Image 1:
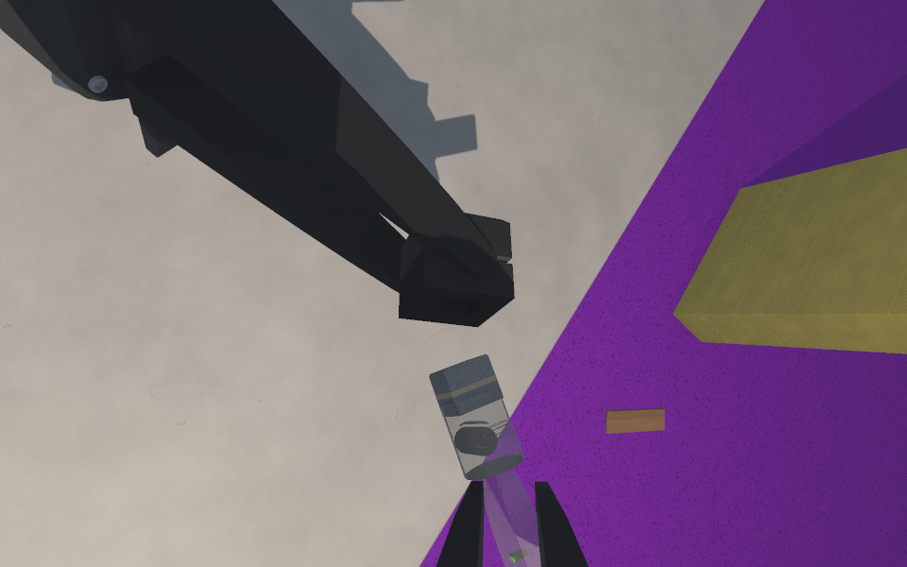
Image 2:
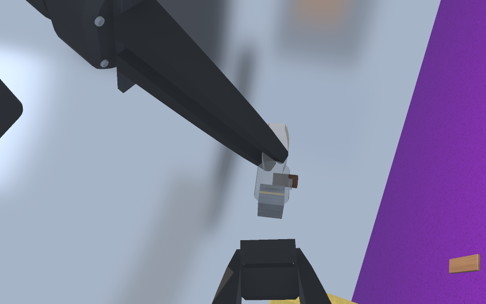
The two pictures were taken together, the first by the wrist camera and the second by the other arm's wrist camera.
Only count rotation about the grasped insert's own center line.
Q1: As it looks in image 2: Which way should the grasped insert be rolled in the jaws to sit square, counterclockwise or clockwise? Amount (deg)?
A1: clockwise, 26 deg
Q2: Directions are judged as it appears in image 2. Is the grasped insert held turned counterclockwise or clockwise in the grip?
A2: counterclockwise
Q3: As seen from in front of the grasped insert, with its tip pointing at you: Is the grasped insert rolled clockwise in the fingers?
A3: no
